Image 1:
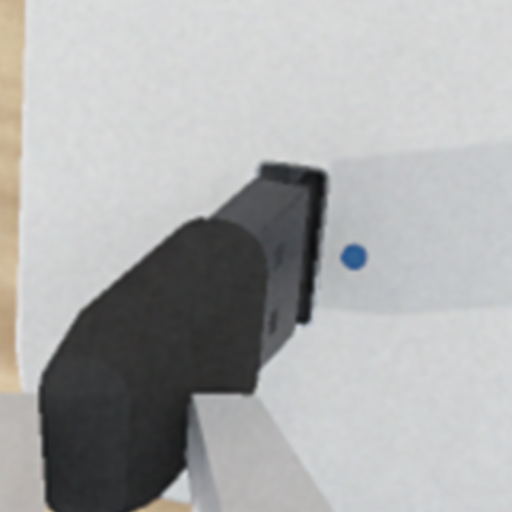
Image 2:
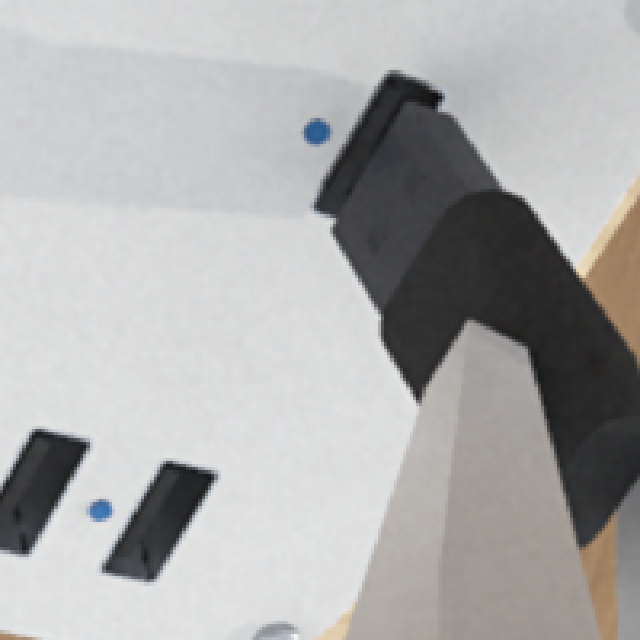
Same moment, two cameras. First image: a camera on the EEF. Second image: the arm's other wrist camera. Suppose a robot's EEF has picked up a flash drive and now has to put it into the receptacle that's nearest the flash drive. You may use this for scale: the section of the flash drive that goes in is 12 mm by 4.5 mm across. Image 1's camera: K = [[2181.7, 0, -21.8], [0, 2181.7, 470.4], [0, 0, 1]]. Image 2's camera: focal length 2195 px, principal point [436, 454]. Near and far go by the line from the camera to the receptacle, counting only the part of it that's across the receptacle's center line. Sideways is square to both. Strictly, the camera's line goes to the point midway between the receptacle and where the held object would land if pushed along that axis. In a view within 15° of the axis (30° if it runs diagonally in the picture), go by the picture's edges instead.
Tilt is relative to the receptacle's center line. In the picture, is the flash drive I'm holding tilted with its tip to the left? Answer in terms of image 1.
No
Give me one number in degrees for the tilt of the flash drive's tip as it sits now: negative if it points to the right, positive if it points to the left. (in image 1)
-7°
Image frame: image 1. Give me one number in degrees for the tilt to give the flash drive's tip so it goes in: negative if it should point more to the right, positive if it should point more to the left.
+7°
